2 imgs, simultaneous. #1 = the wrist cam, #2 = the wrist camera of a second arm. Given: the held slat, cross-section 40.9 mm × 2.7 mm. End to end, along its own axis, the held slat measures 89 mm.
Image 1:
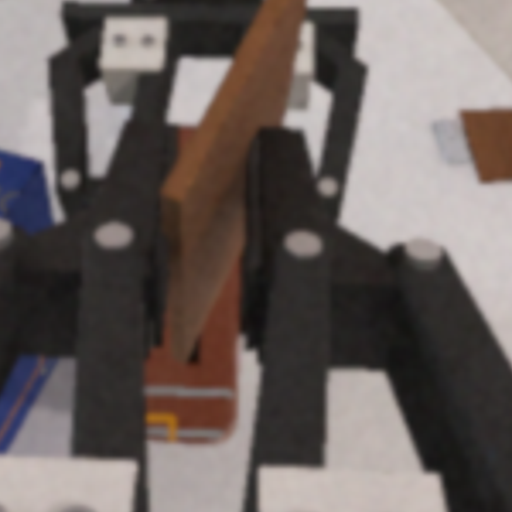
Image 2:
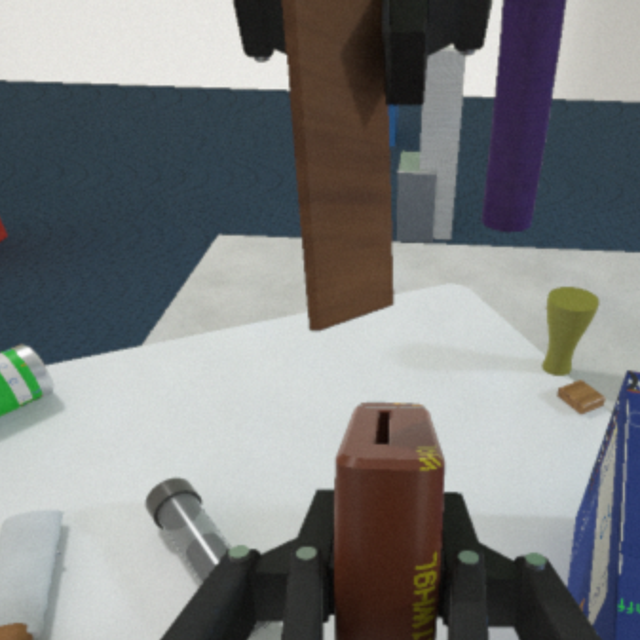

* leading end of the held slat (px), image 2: [356, 316]
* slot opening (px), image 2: [383, 425]
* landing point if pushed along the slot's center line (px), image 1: [228, 288]
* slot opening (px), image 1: [196, 269]
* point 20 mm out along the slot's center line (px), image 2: [385, 345]
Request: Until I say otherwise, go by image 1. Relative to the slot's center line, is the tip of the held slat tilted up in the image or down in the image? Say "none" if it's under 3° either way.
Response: down
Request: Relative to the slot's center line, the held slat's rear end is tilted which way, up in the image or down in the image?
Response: up
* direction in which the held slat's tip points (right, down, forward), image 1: [-0.04, 0.46, 0.89]
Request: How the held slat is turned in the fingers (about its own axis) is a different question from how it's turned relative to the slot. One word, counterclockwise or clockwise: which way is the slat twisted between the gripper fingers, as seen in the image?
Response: clockwise
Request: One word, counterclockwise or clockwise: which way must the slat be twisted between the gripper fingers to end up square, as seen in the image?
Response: counterclockwise
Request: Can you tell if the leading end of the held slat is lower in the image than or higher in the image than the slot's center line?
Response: lower
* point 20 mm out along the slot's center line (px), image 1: [190, 253]
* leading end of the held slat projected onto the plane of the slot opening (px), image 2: [355, 421]
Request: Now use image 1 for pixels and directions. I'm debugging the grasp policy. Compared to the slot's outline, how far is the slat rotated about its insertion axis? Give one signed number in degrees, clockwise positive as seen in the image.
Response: 23°
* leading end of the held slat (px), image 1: [224, 268]
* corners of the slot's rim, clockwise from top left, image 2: [379, 410], [390, 410], [388, 444], [374, 443]
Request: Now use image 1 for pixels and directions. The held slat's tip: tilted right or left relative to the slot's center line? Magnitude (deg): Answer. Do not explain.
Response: left, 3°
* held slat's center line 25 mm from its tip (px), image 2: [350, 208]
